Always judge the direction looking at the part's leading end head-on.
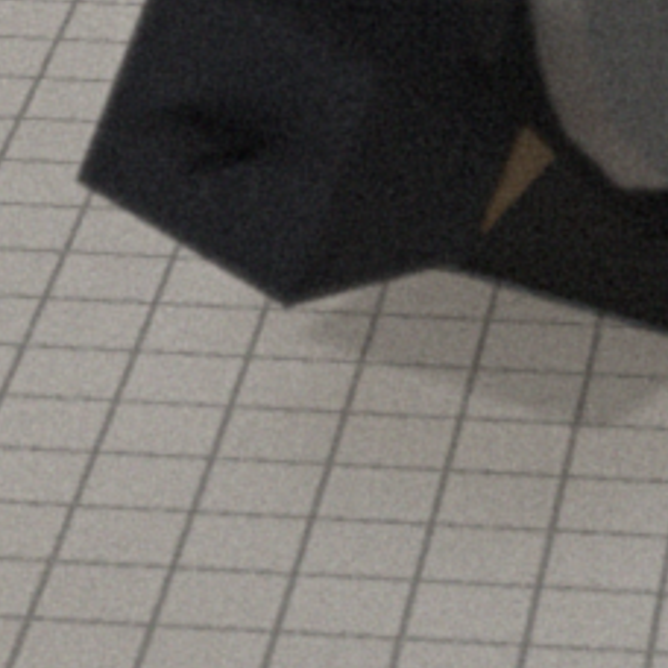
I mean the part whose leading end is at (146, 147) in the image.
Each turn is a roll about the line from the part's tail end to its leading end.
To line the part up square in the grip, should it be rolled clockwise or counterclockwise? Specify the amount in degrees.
counterclockwise, 30°

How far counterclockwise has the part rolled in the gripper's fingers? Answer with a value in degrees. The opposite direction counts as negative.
-30
